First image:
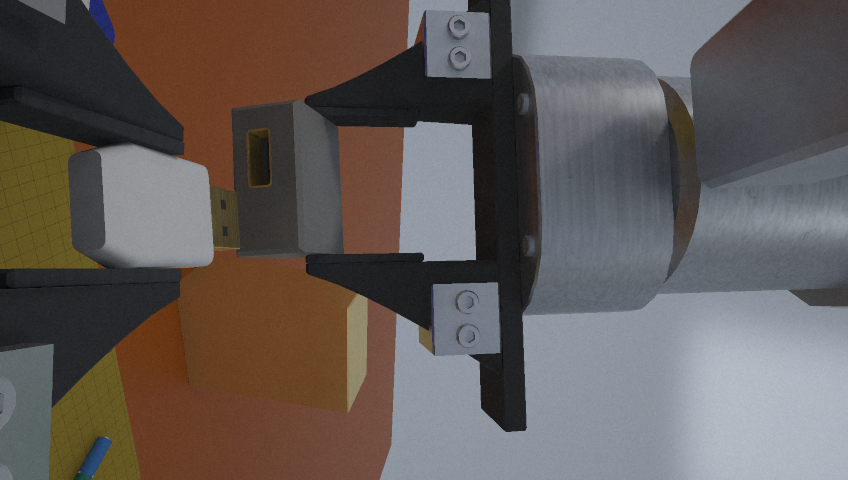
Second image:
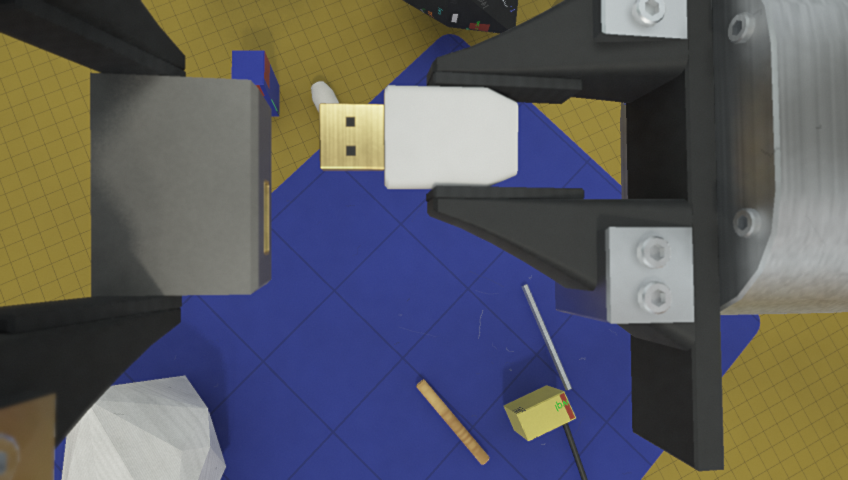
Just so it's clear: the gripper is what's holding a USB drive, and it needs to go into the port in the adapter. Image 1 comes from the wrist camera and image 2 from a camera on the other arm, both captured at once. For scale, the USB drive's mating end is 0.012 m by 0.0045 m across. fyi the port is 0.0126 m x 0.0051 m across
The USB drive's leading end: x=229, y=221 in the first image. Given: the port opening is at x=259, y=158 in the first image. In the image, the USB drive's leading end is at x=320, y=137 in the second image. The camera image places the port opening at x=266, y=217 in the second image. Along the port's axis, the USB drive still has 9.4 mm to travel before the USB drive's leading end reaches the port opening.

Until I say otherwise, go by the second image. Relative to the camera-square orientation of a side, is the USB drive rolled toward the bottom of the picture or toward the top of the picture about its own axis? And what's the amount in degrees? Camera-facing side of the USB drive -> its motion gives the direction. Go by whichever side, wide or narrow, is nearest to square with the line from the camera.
Up, 8°
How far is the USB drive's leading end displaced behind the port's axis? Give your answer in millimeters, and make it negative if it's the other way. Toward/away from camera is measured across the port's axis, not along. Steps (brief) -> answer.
The second image: leading end at x=320, y=137, port at x=266, y=217
The first image: leading end at x=229, y=221, port at x=259, y=158
Let g be the gap along the axis, d the offset away from the second image's camera, and s the offset downward in the second image
s ≈ -14.8 mm
In the second image it looks 9.7 mm out along the axis: 0.99 g + 0.15 d + 0.01 s = 9.7
In the first image it looks 1.1 mm out along the axis: 0.52 g + 0.73 d + 0.44 s = 1.1
Solving: g = 9.4 mm, d = 3.7 mm
Answer: +3.7
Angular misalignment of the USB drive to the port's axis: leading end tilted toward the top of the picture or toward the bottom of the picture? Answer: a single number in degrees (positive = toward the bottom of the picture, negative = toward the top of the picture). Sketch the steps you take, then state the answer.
Leading end at x=320, y=137
30 mm back along its center line: x=478, y=139
If it were straight, that would be at x=476, y=142
The difference has a component of 2.3 px toward the top of the picture
At about 5.23 px/mm, that's 2.3 / 5.23 = 0.4 mm
Its back end leans asin(0.4 / 30) = 1° that way, so its leading end points toward the bottom of the picture
Answer: +1
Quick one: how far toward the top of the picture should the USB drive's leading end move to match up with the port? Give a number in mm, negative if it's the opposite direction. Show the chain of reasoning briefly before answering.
Leading end at x=320, y=137, port at x=266, y=217
Gap along the axis ≈ 9.4 mm
Pushed straight in, it lands at x=268, y=136
Its miss has a component of 81.6 px toward the top of the picture
Scale that way ≈ 5.51 px/mm
Offset = 81.6 / 5.51 = 14.8 mm
Answer: -14.8
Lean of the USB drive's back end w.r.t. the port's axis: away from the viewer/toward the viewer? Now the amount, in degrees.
Toward, 2°
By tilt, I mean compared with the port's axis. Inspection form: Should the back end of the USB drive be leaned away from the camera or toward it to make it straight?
The back end should be leaned 2° away from the camera.
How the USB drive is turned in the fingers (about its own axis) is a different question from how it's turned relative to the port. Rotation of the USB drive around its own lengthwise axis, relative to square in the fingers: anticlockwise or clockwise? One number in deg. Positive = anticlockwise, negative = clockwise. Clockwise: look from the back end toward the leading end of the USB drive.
+5
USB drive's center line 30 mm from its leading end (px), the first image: x=123, y=206
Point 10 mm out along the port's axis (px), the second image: x=322, y=218
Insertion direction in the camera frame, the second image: [-0.99, 0.00, -0.14]
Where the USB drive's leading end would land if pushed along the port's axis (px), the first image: x=253, y=224
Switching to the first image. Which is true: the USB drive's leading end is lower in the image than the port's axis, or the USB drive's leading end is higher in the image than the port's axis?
Lower
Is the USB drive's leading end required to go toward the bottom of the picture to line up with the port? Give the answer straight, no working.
No
